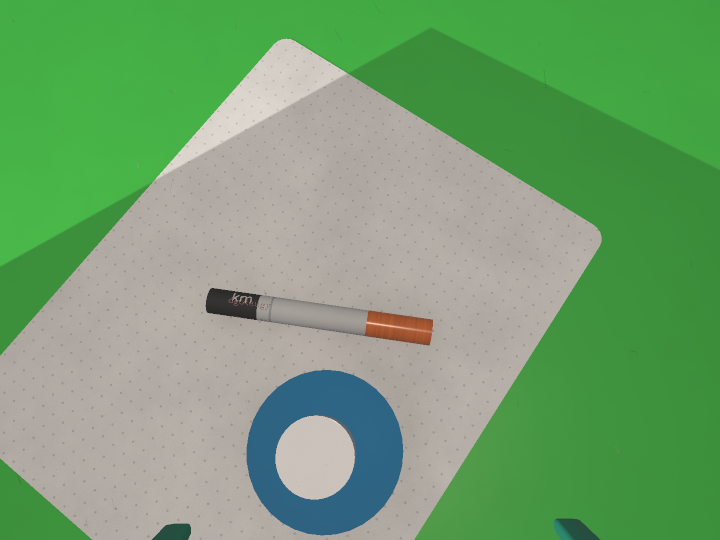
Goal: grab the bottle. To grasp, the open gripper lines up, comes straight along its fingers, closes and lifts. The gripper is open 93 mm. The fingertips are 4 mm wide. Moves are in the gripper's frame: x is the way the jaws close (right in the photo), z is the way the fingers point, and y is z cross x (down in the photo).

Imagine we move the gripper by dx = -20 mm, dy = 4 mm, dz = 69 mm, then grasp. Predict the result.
It's held firmly, and lifts cleanly.

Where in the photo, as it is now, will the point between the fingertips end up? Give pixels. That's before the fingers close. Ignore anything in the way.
(319, 452)

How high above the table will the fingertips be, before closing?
121 mm

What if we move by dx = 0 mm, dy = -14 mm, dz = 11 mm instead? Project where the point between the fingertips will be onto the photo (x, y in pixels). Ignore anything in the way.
(370, 457)
